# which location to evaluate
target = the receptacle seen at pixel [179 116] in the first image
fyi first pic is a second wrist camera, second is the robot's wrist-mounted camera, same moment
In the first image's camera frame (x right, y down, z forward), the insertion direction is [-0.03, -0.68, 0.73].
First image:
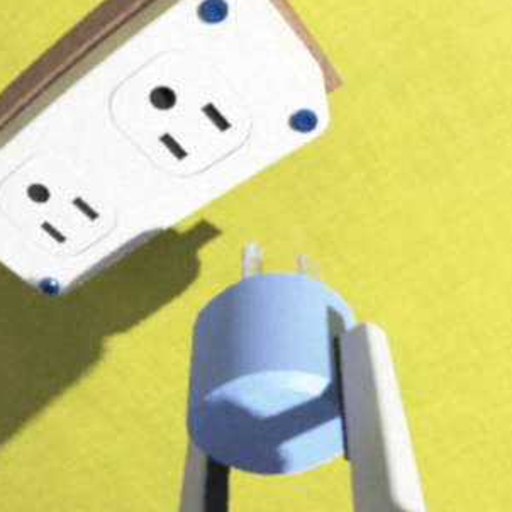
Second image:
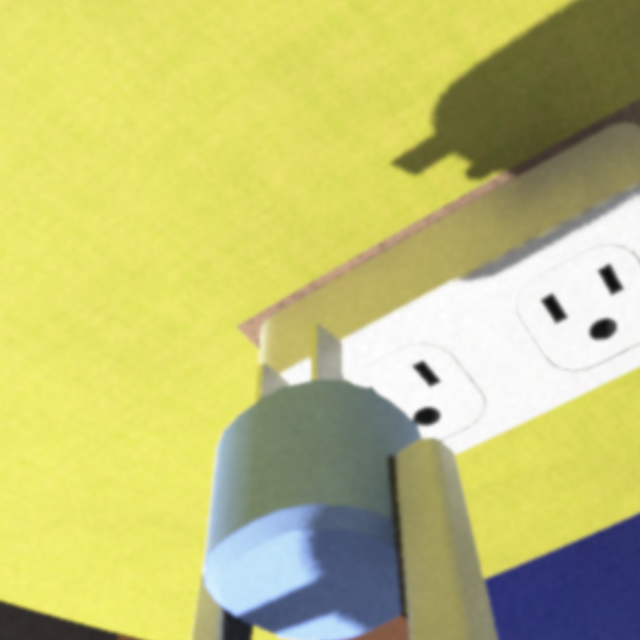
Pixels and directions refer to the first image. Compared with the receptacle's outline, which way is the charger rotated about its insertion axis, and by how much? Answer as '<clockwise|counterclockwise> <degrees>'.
counterclockwise 8
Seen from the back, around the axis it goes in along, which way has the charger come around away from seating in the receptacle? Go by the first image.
Counterclockwise
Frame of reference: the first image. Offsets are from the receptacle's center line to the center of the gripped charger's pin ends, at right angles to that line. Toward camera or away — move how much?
24.2 mm toward the camera.
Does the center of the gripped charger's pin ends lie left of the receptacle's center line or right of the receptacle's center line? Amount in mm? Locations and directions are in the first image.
23.4 mm right
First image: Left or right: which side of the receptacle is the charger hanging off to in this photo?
right
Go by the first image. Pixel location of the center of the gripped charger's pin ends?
(271, 263)
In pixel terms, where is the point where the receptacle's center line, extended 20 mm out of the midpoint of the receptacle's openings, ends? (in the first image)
(168, 165)
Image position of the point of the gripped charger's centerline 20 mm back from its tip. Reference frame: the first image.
(273, 330)
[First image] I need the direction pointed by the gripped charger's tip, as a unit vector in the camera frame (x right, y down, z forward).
[-0.04, -0.69, 0.72]
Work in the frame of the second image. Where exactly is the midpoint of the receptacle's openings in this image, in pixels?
(413, 401)
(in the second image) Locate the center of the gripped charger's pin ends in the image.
(320, 369)
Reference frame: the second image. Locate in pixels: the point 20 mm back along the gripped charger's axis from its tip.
(320, 454)
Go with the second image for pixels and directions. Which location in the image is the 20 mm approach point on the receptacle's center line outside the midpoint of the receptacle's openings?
(422, 472)
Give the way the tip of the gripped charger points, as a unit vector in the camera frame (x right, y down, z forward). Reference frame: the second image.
[-0.01, -0.68, 0.73]
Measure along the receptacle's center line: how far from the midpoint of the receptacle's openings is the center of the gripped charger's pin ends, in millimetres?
19.4 mm
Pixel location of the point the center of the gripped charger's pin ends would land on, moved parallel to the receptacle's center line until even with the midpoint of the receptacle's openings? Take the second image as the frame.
(318, 301)
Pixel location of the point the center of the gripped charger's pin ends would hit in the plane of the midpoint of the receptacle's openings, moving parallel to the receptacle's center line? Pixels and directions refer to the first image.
(271, 211)
